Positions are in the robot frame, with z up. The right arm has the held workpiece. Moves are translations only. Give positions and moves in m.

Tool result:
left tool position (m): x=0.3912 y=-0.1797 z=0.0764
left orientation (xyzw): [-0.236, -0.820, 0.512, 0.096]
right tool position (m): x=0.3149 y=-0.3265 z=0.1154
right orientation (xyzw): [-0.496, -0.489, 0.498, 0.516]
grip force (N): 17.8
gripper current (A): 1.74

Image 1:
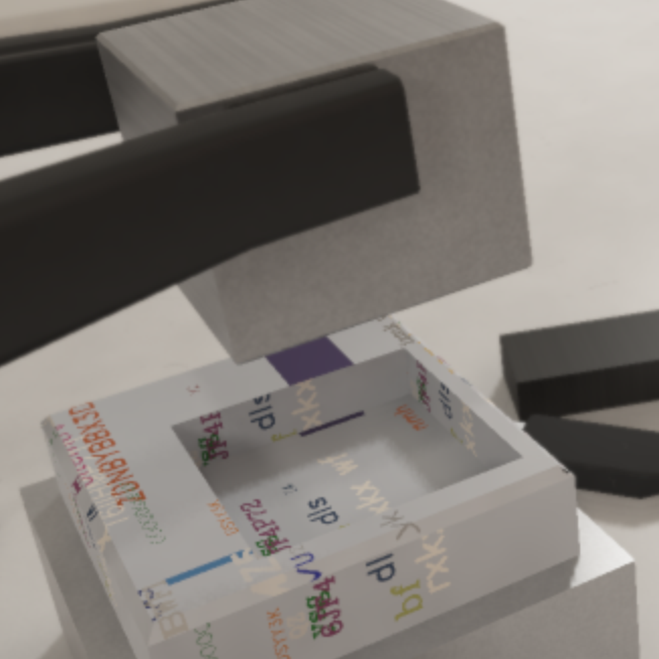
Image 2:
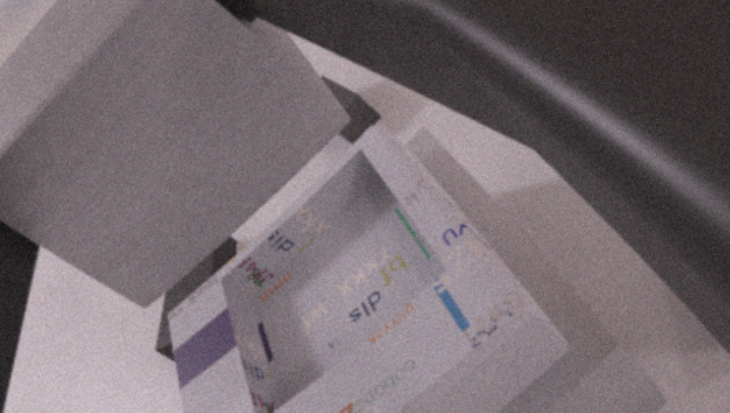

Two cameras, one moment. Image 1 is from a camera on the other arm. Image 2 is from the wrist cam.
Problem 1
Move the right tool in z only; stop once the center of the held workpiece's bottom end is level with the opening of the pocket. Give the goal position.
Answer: x=0.3149 y=-0.3265 z=0.0794
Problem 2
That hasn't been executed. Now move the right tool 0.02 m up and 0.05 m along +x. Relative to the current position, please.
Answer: x=0.0500 y=0.0000 z=0.0200
